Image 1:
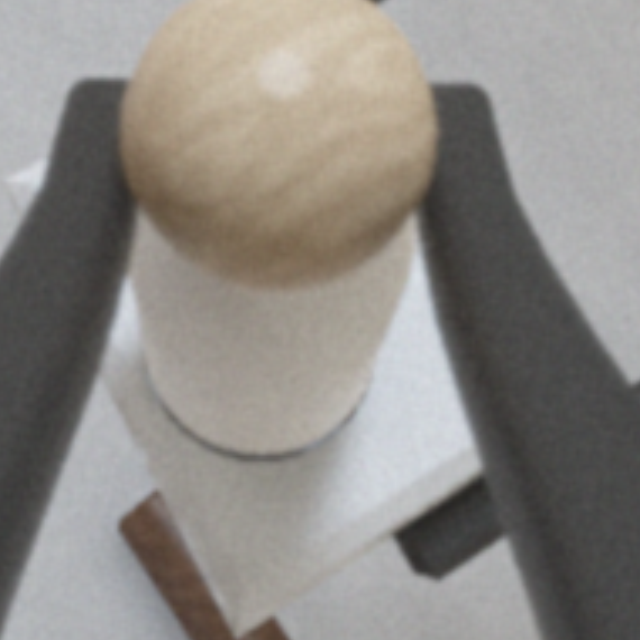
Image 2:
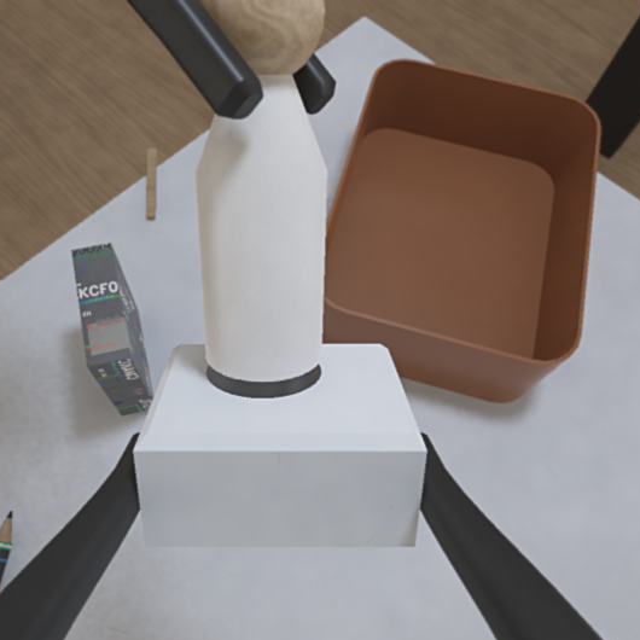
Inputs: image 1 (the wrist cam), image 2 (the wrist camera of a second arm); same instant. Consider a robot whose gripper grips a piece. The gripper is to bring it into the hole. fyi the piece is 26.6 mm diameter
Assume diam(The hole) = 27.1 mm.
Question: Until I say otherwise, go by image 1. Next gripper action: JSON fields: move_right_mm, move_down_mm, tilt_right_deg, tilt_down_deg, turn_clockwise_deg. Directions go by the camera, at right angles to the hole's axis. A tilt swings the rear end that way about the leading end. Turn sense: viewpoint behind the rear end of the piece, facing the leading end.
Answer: {"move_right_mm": 0.0, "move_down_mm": 0.0, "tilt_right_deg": 0, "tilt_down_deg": 0, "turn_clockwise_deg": 0}
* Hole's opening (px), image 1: [260, 337]
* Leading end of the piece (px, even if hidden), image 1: [261, 329]
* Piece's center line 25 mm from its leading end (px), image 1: [266, 274]
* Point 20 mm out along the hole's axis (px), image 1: [264, 295]
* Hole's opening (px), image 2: [264, 370]
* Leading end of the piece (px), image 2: [263, 355]
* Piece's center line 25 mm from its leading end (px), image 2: [262, 250]
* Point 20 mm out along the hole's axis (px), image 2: [263, 289]
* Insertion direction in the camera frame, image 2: [0.00, 0.91, 0.42]
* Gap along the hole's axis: 3.7 mm
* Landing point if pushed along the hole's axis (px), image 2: [264, 370]
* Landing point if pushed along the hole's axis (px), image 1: [260, 337]

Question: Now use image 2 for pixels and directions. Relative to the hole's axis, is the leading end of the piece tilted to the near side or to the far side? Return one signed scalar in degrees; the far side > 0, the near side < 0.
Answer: 0
